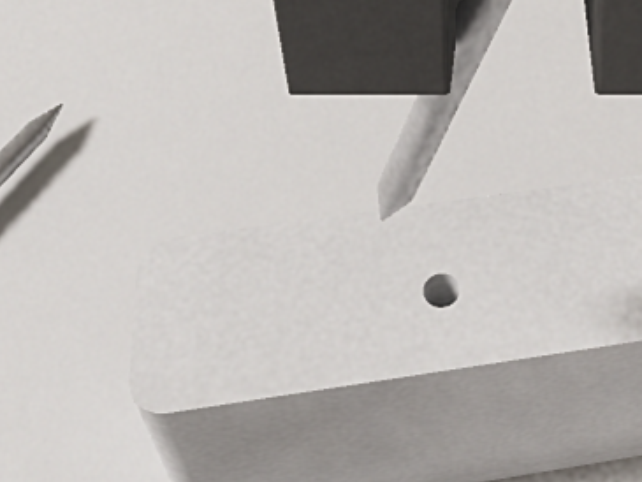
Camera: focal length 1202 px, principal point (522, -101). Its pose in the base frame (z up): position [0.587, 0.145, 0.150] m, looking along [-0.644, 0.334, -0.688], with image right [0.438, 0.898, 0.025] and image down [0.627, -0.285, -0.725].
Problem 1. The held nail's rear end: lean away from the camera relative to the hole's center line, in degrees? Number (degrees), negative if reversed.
-3
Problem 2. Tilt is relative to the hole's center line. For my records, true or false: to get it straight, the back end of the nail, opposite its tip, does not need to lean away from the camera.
False
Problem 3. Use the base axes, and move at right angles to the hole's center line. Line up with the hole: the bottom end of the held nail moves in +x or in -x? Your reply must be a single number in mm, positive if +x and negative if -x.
-1.1
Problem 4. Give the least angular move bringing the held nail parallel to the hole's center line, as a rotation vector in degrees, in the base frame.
[15, -8, 0]
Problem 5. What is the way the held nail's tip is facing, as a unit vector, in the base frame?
[-0.14, -0.25, -0.96]
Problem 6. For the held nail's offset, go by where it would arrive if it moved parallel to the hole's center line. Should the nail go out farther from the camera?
Yes
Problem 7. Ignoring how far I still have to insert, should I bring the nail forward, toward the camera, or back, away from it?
I should bring it back.
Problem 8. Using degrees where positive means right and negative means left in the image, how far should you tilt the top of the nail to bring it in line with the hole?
-17°
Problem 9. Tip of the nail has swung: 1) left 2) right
1
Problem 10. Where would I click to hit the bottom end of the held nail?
(382, 218)
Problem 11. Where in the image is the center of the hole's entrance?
(441, 290)
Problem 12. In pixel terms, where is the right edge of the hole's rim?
(460, 288)
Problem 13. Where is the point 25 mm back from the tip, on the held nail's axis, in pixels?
(474, 23)
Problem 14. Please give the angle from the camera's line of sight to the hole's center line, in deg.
29°
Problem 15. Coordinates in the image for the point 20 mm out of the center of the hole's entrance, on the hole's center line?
(436, 162)
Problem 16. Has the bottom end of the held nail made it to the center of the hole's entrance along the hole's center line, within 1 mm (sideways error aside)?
No
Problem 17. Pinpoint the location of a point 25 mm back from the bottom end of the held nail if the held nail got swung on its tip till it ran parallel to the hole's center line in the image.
(361, 4)
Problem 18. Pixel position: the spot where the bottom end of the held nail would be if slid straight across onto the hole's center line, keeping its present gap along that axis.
(437, 182)
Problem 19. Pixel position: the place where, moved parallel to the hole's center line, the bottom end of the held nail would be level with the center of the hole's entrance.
(393, 324)
